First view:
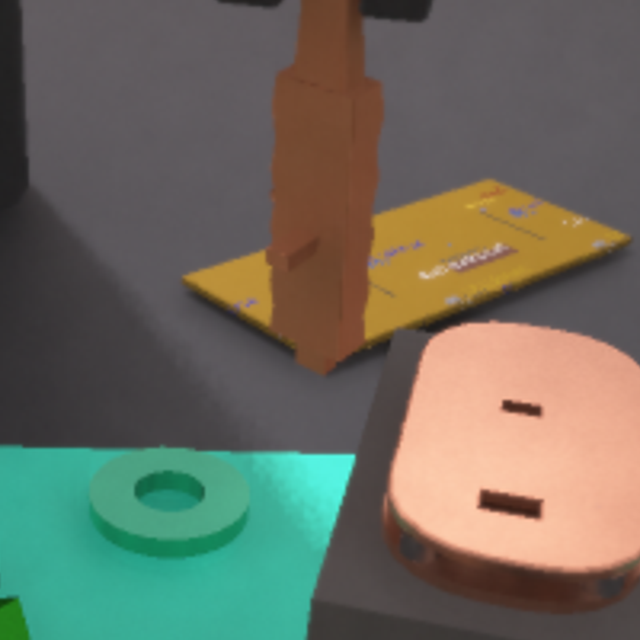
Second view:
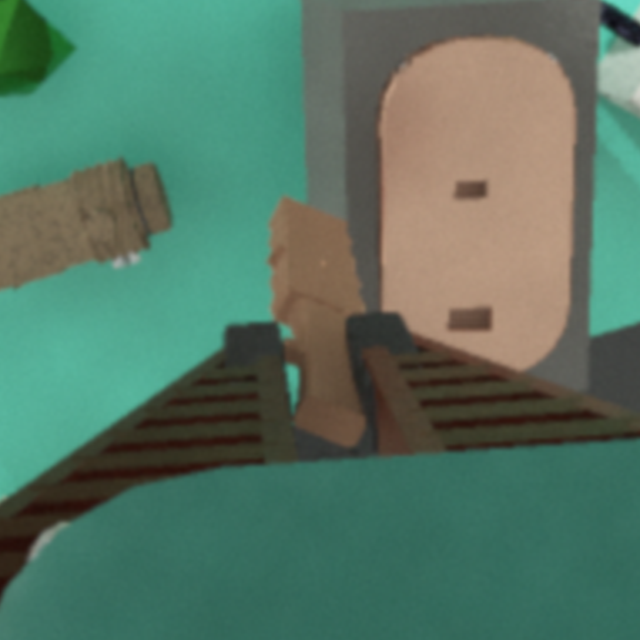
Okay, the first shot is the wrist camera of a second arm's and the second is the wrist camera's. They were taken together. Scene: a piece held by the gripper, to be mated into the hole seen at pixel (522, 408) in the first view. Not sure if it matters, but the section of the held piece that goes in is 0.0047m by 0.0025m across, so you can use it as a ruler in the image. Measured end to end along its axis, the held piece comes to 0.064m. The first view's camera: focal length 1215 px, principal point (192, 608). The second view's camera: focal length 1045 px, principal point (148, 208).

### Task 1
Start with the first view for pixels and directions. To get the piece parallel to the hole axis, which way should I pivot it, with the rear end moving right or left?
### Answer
right

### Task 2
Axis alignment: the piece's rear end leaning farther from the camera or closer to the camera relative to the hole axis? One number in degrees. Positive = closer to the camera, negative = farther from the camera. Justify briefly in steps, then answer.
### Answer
If it were straight, the piece would be seen about 62° from end-on
It's seen about 54° from end-on
Its rear end leans 62 - 54 = 8° closer to the camera, so its tip points farther from the camera
Answer: 8
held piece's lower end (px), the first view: (315, 365)
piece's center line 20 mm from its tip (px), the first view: (321, 231)
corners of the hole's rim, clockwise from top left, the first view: (502, 399), (543, 406), (541, 417), (500, 410)
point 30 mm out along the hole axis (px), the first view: (576, 187)
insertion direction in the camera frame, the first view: [-0.04, 0.76, 0.64]
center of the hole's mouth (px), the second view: (471, 189)
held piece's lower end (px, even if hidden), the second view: (306, 213)
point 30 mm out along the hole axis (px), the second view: (519, 235)
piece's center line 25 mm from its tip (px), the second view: (313, 275)
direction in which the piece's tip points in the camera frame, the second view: [0.10, -0.37, 0.92]
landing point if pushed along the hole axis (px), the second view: (305, 209)
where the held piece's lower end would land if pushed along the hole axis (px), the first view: (313, 381)

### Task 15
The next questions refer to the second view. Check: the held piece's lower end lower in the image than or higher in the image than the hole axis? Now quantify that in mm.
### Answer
3.9 mm lower

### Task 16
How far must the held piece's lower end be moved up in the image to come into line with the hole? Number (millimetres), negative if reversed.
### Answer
3.9

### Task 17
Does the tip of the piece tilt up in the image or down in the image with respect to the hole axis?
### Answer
up

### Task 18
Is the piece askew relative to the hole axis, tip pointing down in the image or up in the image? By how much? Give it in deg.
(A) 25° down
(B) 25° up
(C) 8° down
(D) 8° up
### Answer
D
